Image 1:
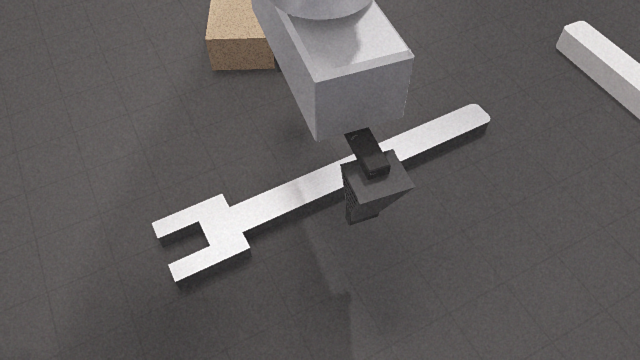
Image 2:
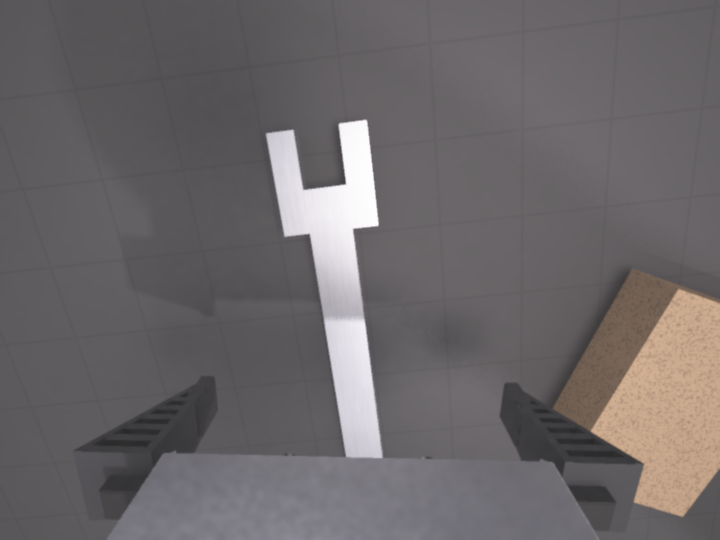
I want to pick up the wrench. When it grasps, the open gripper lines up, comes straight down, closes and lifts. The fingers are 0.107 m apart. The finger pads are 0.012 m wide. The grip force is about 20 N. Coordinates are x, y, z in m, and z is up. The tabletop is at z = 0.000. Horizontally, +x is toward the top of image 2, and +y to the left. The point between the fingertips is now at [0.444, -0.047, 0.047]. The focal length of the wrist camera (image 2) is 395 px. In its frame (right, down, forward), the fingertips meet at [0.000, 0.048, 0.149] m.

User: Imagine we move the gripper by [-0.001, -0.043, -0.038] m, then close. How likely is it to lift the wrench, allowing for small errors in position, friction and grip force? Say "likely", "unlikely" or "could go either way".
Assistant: unlikely

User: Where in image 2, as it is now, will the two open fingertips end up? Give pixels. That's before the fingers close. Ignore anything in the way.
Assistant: [336, 346] and [565, 351]
